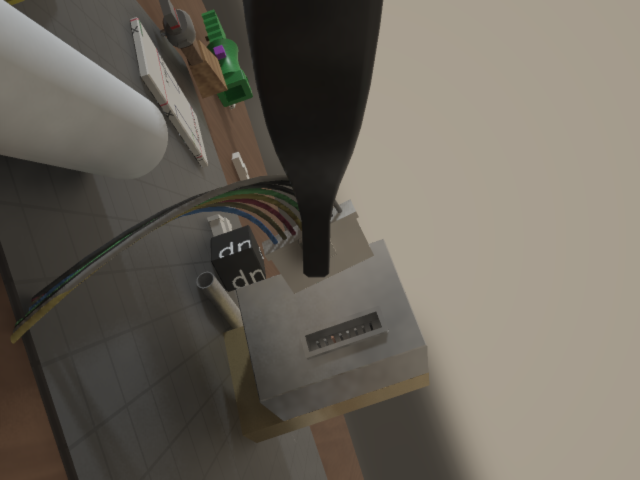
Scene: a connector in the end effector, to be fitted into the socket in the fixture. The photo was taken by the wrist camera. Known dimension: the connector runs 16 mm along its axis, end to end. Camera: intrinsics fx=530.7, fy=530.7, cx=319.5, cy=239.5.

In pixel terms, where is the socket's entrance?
(343, 331)

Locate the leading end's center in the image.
(332, 269)

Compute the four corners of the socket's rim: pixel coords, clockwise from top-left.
(304, 335), (376, 311), (382, 327), (309, 352)

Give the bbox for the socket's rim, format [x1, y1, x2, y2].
[304, 311, 382, 352]

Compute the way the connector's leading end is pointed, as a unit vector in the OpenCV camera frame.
[0.39, 0.69, 0.61]

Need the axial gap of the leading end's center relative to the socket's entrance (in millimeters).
31.8

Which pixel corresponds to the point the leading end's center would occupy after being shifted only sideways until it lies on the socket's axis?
(324, 290)

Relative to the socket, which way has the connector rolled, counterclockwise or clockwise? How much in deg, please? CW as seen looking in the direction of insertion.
3 deg counterclockwise

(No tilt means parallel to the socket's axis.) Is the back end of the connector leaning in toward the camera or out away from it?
away

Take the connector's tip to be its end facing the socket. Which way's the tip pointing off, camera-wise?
Toward the camera.

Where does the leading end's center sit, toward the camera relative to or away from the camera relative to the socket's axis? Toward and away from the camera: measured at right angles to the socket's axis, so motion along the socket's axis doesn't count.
Away

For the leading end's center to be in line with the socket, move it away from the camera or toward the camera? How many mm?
4.6 mm toward

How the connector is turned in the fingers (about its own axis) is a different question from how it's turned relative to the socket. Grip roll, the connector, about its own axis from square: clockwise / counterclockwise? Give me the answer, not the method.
Counterclockwise

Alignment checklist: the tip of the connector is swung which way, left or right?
right

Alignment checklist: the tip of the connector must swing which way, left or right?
left
